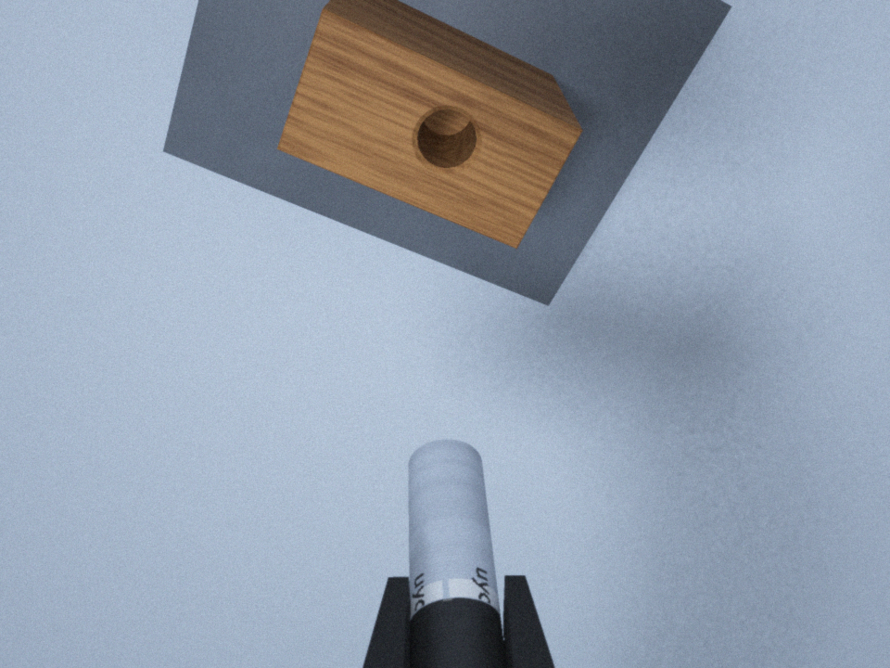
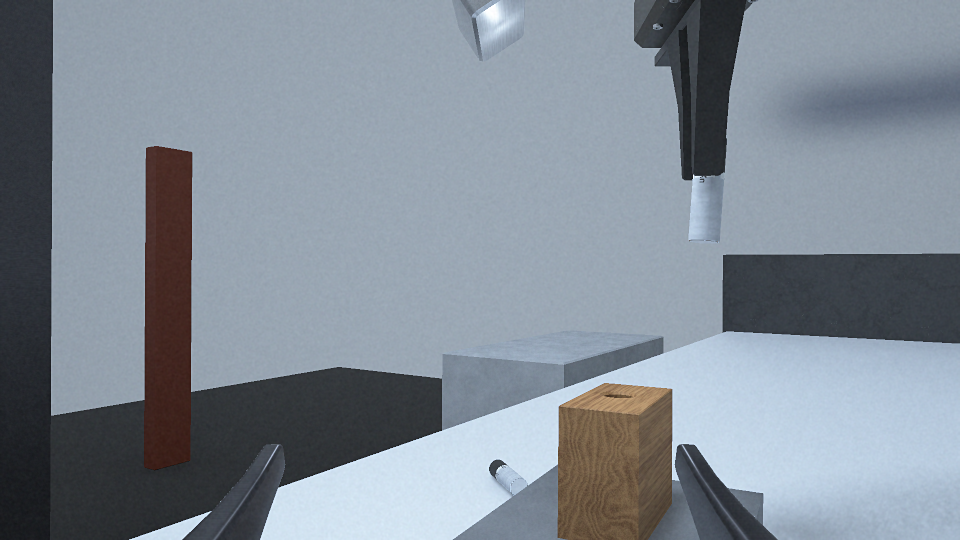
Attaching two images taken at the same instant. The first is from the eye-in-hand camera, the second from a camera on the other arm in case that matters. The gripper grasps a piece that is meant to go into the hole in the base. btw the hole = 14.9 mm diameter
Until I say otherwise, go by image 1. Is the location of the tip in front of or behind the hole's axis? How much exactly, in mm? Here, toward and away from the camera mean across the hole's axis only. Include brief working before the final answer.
Image 1: tip at (445, 463), hole at (446, 140)
Image 2: tip at (703, 242), hole at (618, 394)
Let g be the gap along the axis, d the offset away from image 1's camera, and s the offset to the right in image 1
s ≈ -0.7 mm
In image 1 it looks 60.1 mm out along the axis: 0.3 g + 0.95 d + 0.01 s = 60.1
In image 2 it looks 73.3 mm out along the axis: 0.98 g + 0.03 d + 0.18 s = 73.3
Solving: g = 73.7 mm, d = 40.0 mm
Answer: 40.0 mm behind
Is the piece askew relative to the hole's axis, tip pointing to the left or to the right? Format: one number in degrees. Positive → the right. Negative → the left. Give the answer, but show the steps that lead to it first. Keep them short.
Tip at (445, 463)
30 mm back along its center line: (454, 605)
If it were straight, that would be at (445, 596)
The difference has a component of 9.0 px to the right
At about 6.3 px/mm, that's 9.0 / 6.3 = 1.4 mm
Its back end leans asin(1.4 / 30) = 3° that way, so its tip points to the left
Answer: -3
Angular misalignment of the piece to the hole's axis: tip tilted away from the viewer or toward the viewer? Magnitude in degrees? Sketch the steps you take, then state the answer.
If it were straight, the piece would be seen about 43° from end-on
It's seen about 48° from end-on
Its back end leans 48 - 43 = 5° away from the viewer, so its tip points toward the viewer
Answer: 5° toward
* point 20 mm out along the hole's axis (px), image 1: (447, 168)
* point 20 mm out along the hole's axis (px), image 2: (618, 353)
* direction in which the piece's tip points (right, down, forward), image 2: [-0.09, 1.00, -0.04]
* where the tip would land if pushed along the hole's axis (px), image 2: (702, 396)
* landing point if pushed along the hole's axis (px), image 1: (444, 280)
